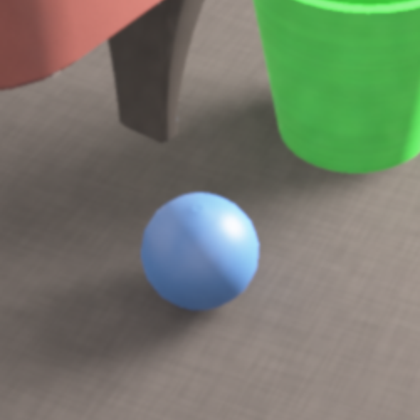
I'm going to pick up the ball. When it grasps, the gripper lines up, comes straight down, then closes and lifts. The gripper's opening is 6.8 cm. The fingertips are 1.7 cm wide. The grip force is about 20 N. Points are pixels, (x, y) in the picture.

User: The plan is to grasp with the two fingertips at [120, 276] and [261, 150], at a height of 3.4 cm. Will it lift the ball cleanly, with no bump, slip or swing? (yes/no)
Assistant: no
